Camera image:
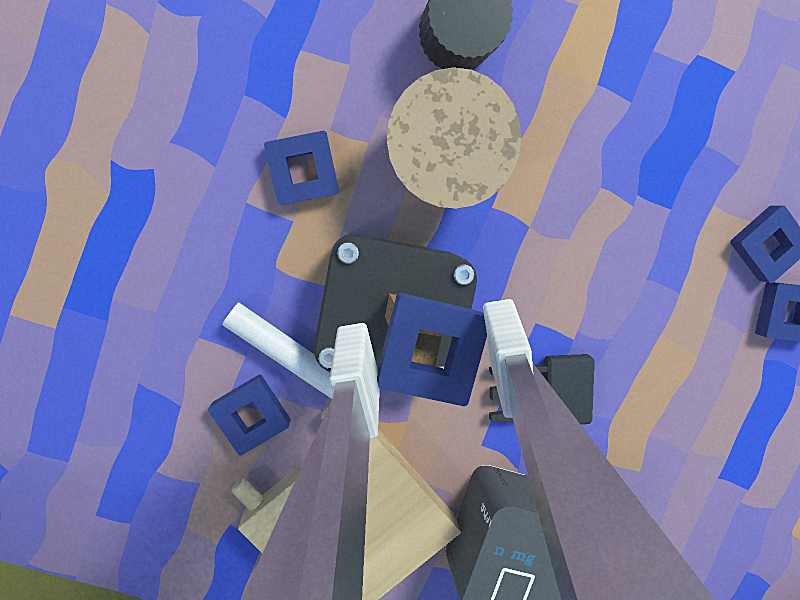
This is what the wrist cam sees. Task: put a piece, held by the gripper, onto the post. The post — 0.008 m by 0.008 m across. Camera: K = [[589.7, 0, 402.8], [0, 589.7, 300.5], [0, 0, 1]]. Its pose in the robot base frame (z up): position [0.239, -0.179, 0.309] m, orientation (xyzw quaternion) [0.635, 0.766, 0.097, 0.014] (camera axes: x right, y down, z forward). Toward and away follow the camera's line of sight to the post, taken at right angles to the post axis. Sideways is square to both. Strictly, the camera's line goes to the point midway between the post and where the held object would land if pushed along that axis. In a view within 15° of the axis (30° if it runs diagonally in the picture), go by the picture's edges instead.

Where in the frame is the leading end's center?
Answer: (430, 345)
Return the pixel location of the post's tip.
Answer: (422, 350)
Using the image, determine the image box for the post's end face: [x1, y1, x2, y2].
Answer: [402, 331, 441, 368]
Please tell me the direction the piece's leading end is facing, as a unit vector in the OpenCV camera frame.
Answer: [-0.10, -0.17, 0.98]
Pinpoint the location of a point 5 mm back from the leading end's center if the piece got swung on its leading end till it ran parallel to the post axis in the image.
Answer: (433, 351)
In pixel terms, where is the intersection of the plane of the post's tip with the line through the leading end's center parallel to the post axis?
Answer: (429, 344)
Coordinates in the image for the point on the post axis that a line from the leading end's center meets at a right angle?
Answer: (422, 351)
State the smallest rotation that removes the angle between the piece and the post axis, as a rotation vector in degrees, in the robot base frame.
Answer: [0, 0, 0]
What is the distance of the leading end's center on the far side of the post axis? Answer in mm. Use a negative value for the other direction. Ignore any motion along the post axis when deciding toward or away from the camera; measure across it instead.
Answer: 0
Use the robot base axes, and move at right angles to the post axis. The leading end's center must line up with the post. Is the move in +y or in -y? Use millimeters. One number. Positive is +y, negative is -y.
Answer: -1
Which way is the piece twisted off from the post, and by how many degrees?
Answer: Clockwise, 3°
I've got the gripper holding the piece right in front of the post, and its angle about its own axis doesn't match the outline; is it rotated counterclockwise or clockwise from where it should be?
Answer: It's rotated 3° clockwise from where it should be.
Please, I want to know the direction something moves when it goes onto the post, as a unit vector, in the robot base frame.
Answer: [0.00, 0.00, -1.00]
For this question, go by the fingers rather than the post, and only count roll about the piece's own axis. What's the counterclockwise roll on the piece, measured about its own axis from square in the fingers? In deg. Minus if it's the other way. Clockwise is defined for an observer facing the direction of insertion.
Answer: -24
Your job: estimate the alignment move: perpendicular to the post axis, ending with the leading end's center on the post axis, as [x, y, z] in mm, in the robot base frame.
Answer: [1.6, -1.5, 0.0]
